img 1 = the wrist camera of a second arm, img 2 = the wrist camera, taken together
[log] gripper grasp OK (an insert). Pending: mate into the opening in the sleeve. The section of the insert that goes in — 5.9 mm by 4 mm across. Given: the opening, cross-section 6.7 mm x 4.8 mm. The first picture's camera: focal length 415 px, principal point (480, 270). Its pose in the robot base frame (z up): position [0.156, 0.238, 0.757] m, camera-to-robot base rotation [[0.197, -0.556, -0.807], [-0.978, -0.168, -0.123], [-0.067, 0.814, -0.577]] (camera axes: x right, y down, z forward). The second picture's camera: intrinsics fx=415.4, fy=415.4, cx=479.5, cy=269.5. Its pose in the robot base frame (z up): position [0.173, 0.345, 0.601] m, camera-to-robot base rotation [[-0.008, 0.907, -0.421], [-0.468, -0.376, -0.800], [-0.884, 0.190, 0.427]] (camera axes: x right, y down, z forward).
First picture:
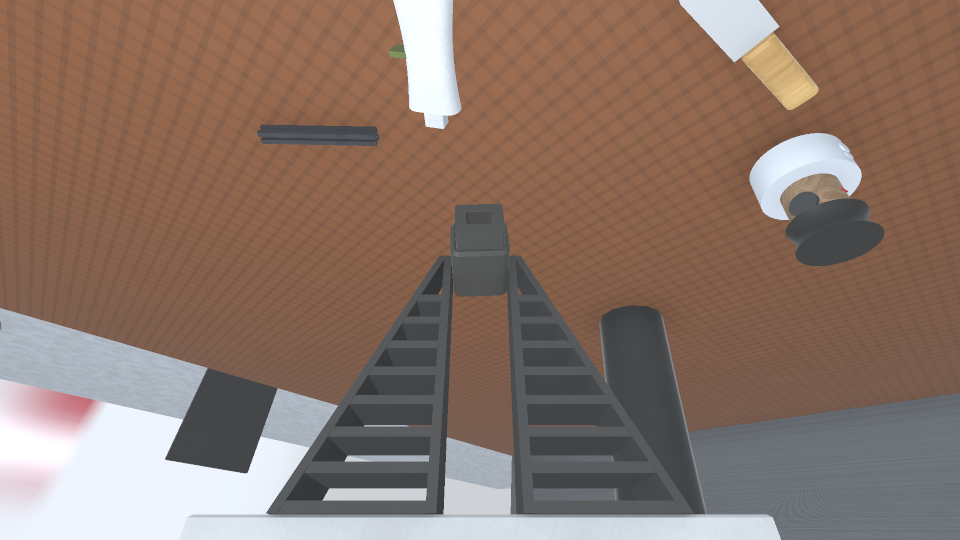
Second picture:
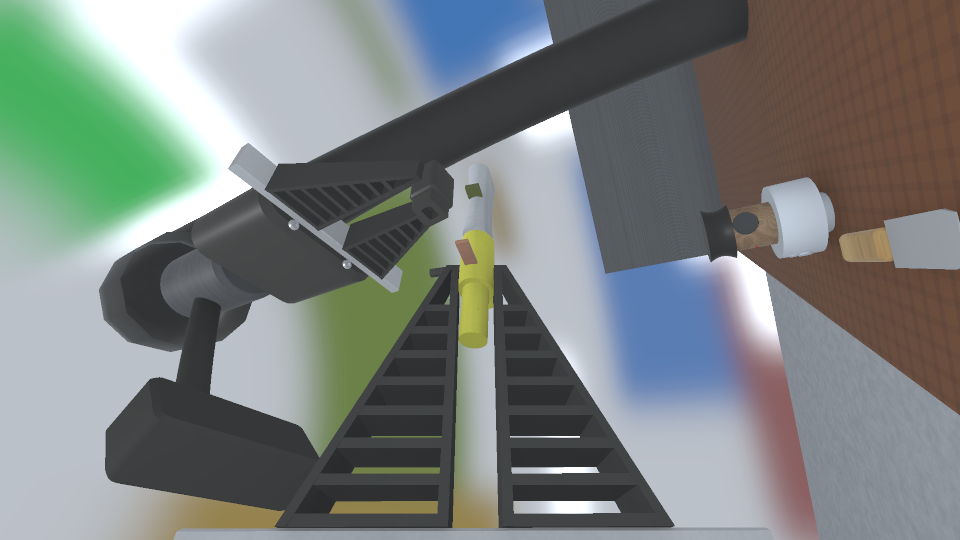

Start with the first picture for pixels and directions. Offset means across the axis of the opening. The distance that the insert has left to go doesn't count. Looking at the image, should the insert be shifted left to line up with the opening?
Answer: No
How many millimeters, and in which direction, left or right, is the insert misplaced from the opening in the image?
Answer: 10.0 mm, left
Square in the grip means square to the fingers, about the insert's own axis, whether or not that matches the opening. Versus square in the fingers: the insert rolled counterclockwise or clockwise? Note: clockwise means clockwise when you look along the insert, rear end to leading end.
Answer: counterclockwise
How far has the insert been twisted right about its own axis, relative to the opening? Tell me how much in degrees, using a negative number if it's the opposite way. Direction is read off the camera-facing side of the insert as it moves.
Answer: -19
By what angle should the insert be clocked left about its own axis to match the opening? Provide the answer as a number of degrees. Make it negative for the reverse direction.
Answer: -19
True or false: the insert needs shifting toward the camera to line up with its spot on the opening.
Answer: True
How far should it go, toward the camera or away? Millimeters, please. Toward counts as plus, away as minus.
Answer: +32.7 mm
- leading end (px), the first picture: (437, 124)
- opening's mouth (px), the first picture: (479, 217)
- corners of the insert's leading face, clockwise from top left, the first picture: (429, 119), (448, 122), (444, 129), (425, 126)
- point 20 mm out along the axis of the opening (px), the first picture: (478, 145)
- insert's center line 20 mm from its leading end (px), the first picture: (428, 51)
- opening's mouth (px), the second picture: (430, 213)
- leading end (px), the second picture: (482, 171)
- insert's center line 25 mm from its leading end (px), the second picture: (479, 222)
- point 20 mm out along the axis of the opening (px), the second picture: (426, 250)
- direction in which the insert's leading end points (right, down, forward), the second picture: [0.04, -0.78, 0.63]
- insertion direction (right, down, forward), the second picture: [0.00, -0.78, 0.63]
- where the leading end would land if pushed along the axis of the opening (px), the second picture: (482, 158)
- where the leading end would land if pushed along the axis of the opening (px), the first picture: (439, 147)
